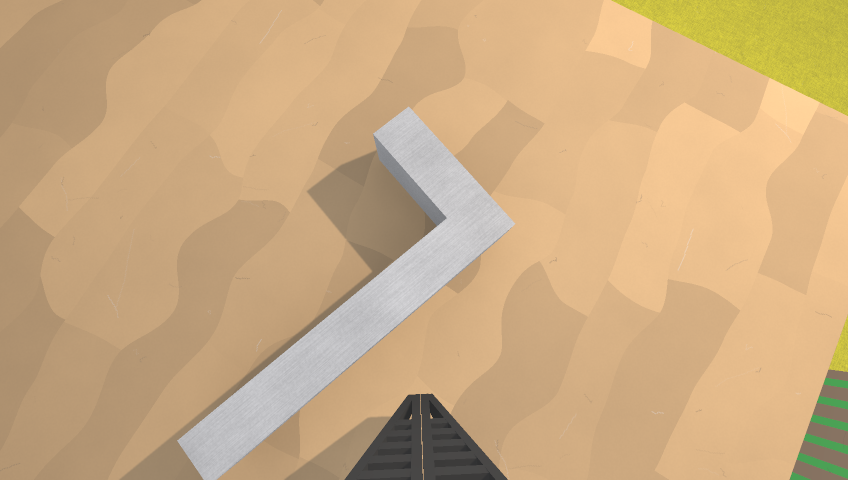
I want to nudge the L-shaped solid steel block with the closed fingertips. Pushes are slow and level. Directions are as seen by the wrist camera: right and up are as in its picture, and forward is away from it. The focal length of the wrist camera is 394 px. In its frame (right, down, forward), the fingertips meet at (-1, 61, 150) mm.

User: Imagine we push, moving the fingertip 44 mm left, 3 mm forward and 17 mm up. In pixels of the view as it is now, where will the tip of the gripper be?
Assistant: (305, 352)

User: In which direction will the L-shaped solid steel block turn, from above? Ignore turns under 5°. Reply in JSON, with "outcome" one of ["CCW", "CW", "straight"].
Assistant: {"outcome": "CW"}

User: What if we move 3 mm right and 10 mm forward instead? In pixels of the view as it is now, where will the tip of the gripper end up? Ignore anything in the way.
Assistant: (428, 389)

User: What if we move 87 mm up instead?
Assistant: (420, 170)

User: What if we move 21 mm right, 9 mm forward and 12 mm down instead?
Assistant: (472, 420)

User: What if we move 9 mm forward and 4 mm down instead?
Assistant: (420, 400)

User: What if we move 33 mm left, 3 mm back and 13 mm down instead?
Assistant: (331, 438)

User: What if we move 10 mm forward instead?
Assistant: (420, 389)
